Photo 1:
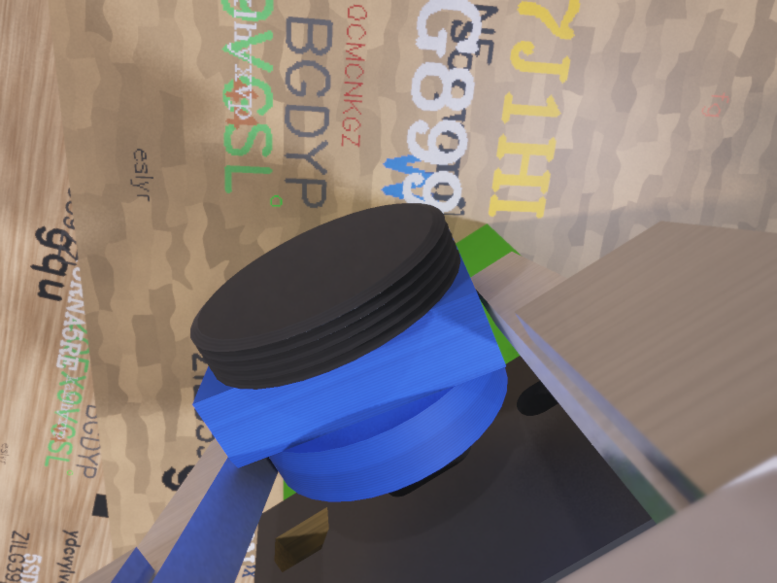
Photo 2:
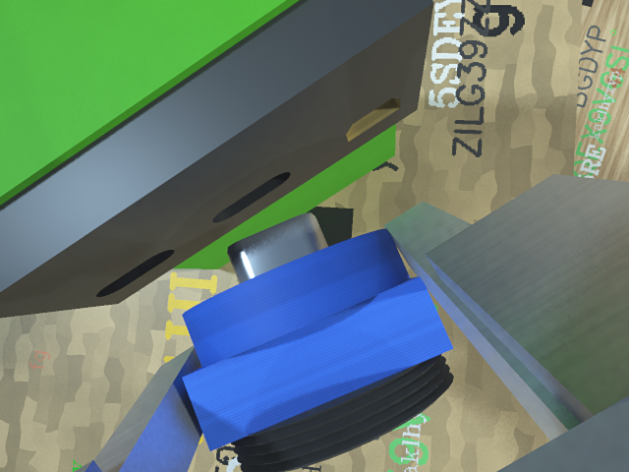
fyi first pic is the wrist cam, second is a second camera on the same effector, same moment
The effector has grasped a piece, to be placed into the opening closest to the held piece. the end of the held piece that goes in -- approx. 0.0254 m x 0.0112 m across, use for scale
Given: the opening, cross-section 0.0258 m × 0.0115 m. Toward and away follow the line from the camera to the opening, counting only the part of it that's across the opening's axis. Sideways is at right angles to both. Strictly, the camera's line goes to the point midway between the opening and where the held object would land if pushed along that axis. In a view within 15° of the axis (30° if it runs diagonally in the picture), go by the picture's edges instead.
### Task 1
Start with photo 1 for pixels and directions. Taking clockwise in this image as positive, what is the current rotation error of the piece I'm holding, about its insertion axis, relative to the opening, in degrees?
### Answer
+6°
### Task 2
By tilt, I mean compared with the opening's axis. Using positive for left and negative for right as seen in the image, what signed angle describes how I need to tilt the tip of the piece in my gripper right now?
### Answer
-9°
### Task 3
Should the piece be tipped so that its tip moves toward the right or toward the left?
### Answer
Its tip should move toward the right.
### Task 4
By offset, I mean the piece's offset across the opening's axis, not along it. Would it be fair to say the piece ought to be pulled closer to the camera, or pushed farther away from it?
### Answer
pushed
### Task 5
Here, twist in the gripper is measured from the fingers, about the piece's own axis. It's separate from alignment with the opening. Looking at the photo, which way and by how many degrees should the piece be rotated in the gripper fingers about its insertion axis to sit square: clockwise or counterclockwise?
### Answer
counterclockwise, 6°
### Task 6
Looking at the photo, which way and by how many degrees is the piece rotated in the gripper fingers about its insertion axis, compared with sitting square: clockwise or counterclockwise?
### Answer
clockwise, 6°
